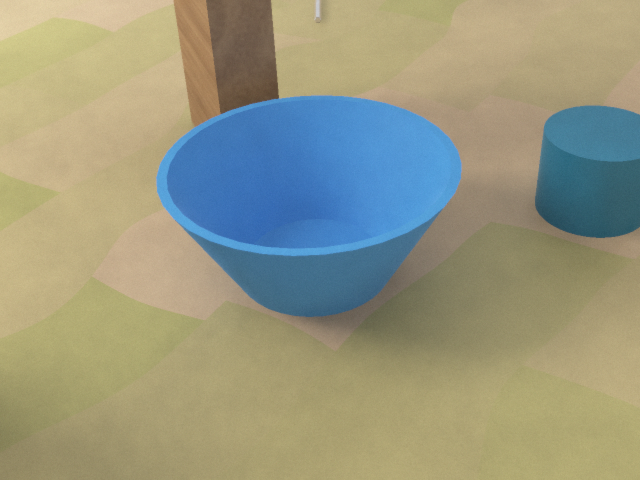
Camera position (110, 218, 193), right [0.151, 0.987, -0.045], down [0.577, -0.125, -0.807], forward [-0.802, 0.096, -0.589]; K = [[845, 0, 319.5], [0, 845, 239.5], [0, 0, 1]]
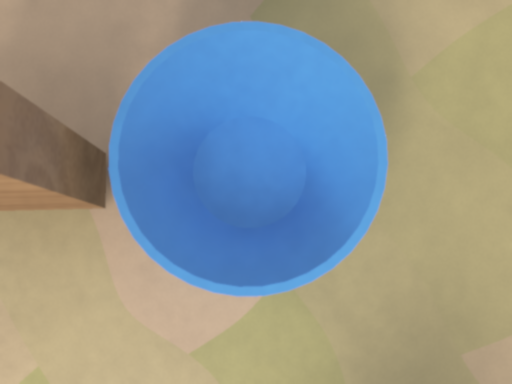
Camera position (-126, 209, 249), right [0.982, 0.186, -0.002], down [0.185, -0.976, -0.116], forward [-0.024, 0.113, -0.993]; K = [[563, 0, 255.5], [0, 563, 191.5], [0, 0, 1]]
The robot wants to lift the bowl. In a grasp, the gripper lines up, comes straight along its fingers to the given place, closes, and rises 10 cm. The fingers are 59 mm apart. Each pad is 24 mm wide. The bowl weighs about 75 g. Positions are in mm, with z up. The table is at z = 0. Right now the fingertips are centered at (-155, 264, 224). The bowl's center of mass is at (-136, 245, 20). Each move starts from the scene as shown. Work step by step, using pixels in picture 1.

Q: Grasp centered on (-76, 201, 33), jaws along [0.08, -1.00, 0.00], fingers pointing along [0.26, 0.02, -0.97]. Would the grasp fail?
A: Open fingertips: (82, 341) and (288, 303)
Their height above the table: 33 mm
Way in: a finger hits the bowl at (278, 248).
Answer: Yes

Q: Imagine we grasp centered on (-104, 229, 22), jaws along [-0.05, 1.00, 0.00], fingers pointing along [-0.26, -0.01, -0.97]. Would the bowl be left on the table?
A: Open fingertips: (186, 293) and (365, 263)
Their height above the table: 22 mm
Way in: a finger hits the bowl at (391, 239).
Answer: Yes
